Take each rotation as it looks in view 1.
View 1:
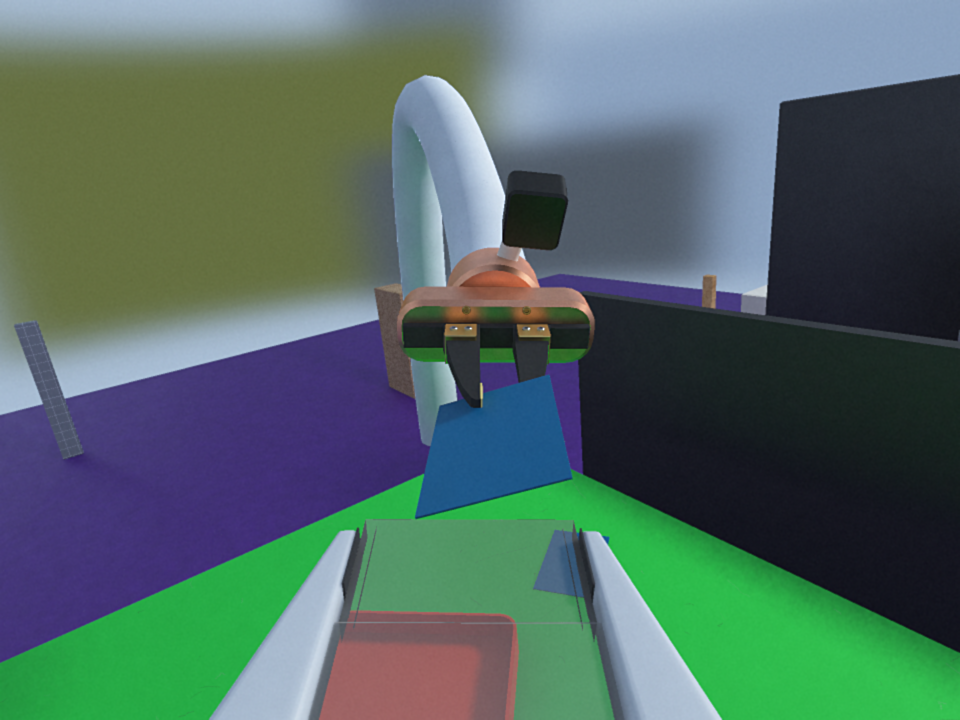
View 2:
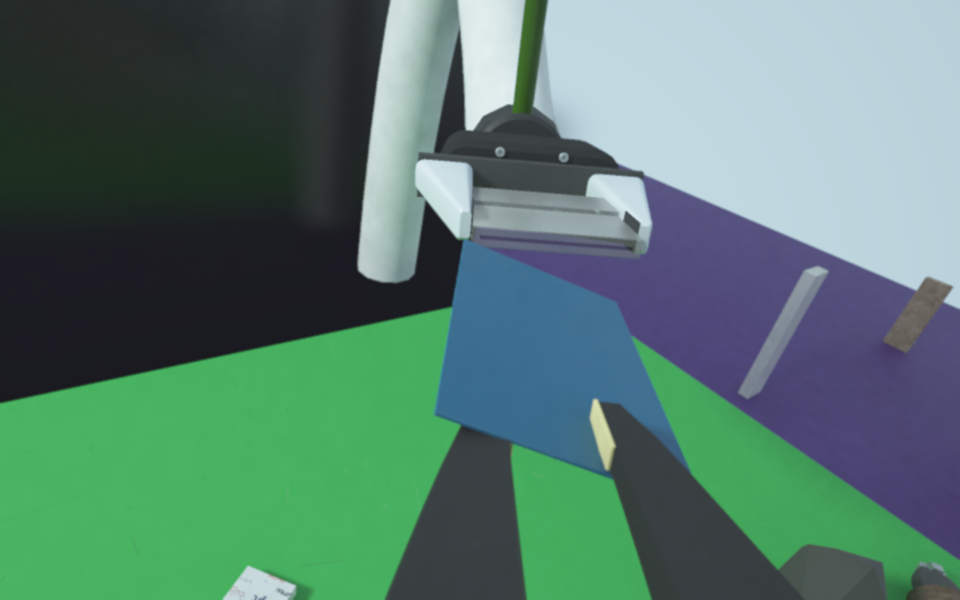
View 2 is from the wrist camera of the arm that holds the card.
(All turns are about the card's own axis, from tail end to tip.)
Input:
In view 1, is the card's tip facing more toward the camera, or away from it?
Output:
toward
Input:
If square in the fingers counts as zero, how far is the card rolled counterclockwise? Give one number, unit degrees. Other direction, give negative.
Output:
18.5
